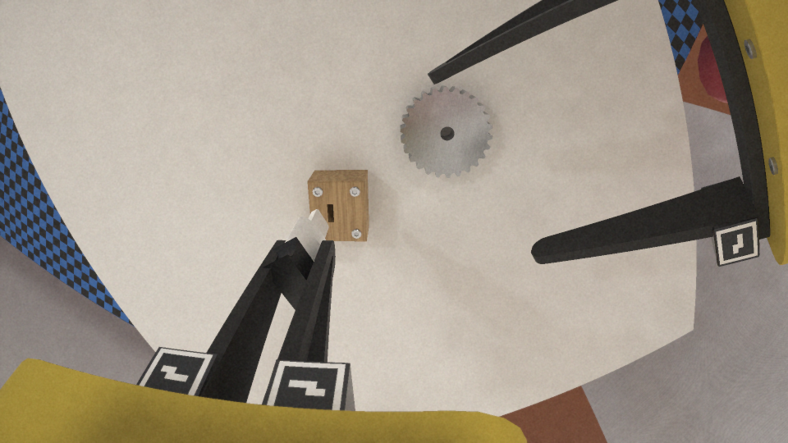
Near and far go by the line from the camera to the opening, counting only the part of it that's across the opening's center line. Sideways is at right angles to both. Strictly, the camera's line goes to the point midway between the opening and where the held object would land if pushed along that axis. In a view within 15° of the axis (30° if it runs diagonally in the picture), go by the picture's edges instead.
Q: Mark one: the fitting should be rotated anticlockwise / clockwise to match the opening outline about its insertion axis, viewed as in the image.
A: clockwise

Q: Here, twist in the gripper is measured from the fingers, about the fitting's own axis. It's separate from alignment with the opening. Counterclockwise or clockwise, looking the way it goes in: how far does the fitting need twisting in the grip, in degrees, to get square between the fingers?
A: clockwise, 29 degrees

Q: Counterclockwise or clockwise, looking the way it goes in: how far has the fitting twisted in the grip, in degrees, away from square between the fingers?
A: counterclockwise, 29 degrees

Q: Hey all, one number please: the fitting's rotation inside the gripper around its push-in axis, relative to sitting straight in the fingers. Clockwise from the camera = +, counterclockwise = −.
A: -29°

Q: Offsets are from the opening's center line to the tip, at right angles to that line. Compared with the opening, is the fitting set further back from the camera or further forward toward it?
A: Further forward

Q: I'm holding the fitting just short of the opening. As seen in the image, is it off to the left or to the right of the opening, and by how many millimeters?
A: To the left, 4 mm

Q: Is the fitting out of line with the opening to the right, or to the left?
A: left
